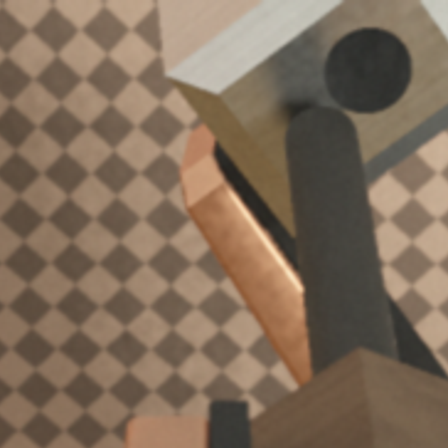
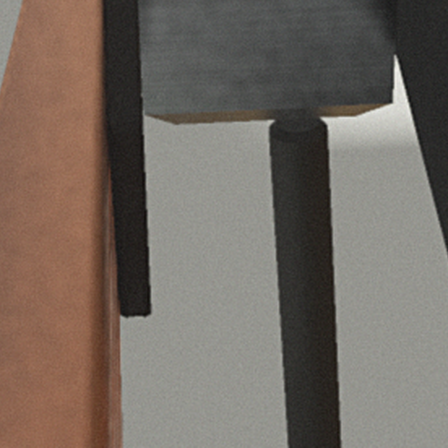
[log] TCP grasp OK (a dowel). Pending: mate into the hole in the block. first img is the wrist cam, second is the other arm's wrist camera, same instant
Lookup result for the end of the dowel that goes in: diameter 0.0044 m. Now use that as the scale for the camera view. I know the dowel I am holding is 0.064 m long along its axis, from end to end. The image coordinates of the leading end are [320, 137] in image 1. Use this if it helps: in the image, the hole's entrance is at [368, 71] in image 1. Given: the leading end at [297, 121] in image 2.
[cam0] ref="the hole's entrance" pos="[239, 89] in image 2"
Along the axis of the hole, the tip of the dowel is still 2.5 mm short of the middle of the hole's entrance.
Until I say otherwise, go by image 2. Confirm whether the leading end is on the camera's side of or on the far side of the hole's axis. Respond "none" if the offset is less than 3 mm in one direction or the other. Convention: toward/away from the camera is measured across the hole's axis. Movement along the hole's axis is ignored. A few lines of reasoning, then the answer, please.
Image 2: leading end at [297, 121], hole at [239, 89]
Image 1: leading end at [320, 137], hole at [368, 71]
Let g be the gap along the axis, d the offset away from image 2's camera, and s the offset to the right in image 2
s ≈ 4.3 mm
In image 2 it looks 2.4 mm out along the axis: 0.87 g - 0.49 d + 0.01 s = 2.4
In image 1 it looks 2.7 mm out along the axis: 0.35 g - 0.86 d + 0.37 s = 2.7
Solving: g = 2.6 mm, d = -0.2 mm
Final answer: none
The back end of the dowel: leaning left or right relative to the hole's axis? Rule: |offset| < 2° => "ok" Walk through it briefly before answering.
Leading end at [297, 121]
20 mm back along its center line: [309, 341]
If it were straight, that would be at [296, 339]
The difference has a component of 12.3 px right
At about 12.74 px/mm, that's 12.3 / 12.74 = 1.0 mm
Its back end leans asin(1.0 / 20) = 3° that way, so its leading end points left
Final answer: right
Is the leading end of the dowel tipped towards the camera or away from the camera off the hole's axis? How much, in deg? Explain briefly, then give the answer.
Leading end at [297, 121]
20 mm back along its center line: [309, 341]
If it were straight, that would be at [296, 339]
The difference has a component of 2.4 px towards the camera
At about 8.02 px/mm, that's 2.4 / 8.02 = 0.3 mm
Its back end leans asin(0.3 / 20) = 1° that way, so its leading end points away from the camera
Final answer: 1° away
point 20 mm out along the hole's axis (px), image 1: [408, 202]
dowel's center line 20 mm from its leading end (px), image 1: [344, 293]
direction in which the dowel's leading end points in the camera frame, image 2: [-0.10, -0.89, -0.44]
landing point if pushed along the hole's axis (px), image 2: [297, 91]
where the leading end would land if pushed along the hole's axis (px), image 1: [317, 121]
